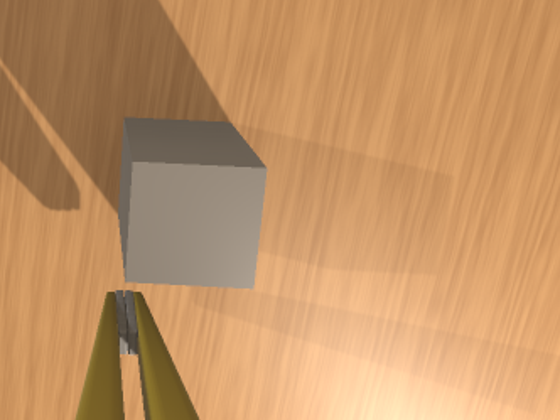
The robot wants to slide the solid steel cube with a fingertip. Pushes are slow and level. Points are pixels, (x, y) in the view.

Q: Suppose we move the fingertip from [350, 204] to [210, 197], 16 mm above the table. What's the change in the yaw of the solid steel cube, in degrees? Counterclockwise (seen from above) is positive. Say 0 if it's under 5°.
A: 0
